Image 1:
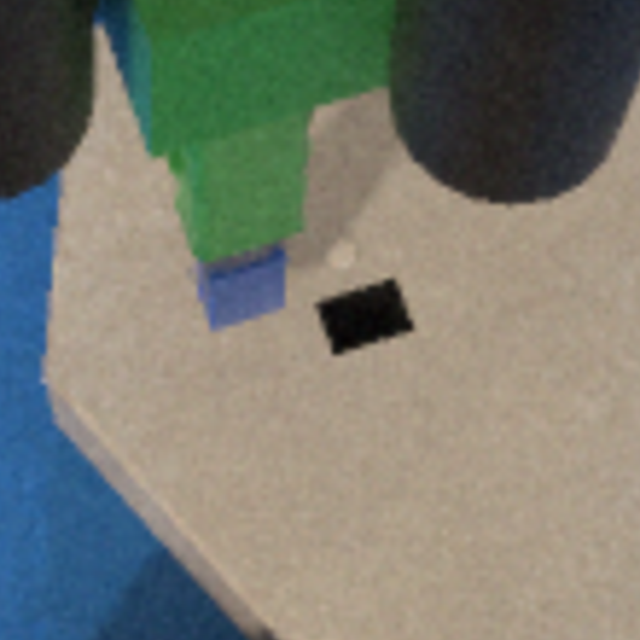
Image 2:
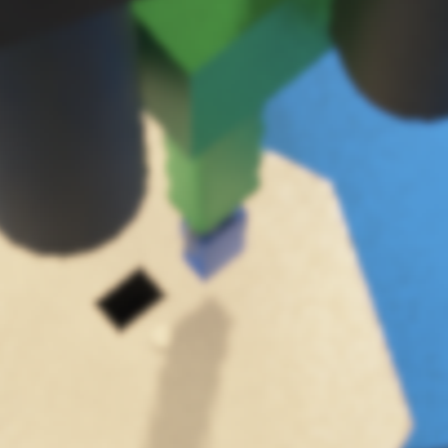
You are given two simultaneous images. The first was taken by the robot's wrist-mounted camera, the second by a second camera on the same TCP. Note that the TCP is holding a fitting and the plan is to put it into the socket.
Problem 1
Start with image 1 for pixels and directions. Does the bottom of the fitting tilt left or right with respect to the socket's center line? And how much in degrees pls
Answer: 0 deg
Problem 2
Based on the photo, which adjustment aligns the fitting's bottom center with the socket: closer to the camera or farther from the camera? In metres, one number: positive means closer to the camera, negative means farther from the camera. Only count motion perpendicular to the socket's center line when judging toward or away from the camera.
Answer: -0.0008
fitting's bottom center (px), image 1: (240, 299)
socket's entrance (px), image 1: (364, 316)
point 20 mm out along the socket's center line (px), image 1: (380, 221)
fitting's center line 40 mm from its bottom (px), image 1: (240, 68)
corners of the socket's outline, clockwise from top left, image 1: (315, 303), (394, 278), (413, 329), (334, 354)
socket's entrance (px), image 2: (130, 299)
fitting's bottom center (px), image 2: (214, 255)
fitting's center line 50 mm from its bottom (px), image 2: (213, 15)
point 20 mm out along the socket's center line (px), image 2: (118, 230)
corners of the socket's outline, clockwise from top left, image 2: (93, 303), (140, 265), (166, 295), (119, 333)
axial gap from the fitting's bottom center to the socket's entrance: 0.0038 m
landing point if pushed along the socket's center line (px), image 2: (214, 268)
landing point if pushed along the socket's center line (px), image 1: (240, 316)
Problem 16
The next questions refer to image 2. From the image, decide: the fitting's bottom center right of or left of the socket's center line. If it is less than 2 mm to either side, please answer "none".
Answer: right
